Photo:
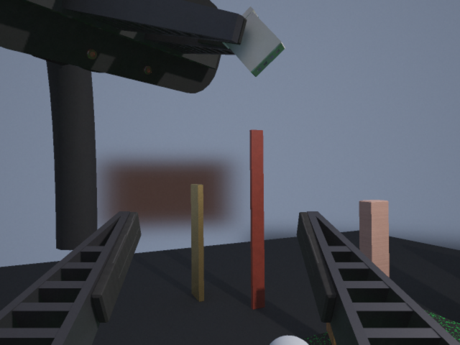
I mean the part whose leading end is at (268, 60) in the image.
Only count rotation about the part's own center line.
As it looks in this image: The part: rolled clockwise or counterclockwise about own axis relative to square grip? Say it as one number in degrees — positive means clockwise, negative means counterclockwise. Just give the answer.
13.6
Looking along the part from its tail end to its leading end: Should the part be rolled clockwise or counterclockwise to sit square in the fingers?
clockwise
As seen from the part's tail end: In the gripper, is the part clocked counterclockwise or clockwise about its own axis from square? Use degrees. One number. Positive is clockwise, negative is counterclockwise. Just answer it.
-13.6
